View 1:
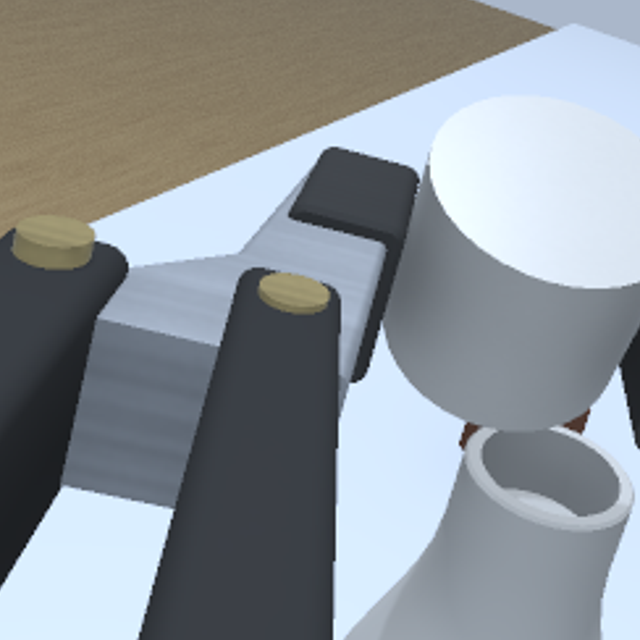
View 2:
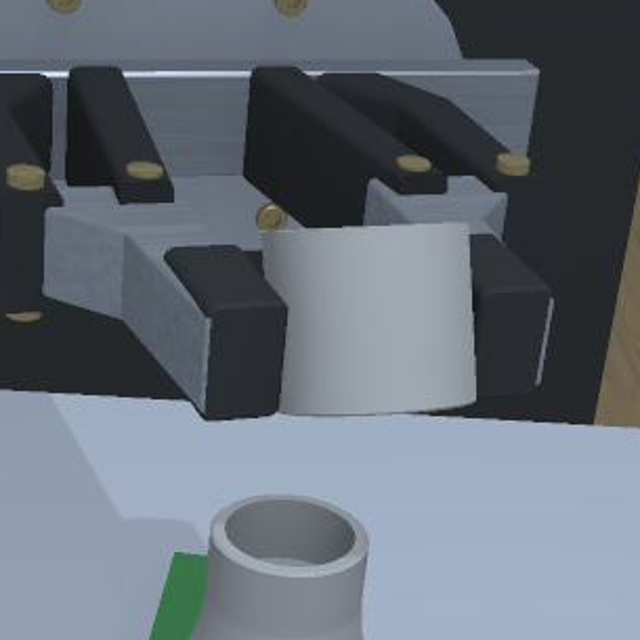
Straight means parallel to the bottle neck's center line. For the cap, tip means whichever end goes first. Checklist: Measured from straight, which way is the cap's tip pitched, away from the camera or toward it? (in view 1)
The tip is pitched 23° away from the camera.
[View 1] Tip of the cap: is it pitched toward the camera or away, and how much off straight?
Away, 23°
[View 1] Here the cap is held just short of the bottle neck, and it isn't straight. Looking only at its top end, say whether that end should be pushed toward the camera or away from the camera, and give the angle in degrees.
Away from the camera, 23°
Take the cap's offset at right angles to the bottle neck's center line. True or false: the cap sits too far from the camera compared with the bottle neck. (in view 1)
False
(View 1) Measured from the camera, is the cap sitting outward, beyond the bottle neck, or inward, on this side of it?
Inward
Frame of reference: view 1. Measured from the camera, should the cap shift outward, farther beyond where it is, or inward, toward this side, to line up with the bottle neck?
Outward
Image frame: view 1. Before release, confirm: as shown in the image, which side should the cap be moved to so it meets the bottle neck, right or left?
Right
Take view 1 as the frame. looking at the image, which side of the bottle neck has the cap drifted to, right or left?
left
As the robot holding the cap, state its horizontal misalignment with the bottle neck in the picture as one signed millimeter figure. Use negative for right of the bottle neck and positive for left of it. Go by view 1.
+9.7 mm
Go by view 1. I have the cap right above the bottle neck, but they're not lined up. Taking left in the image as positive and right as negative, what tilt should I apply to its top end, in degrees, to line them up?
4°
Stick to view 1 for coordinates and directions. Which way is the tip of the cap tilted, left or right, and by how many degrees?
Left, 4 degrees
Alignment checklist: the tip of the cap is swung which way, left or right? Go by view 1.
left
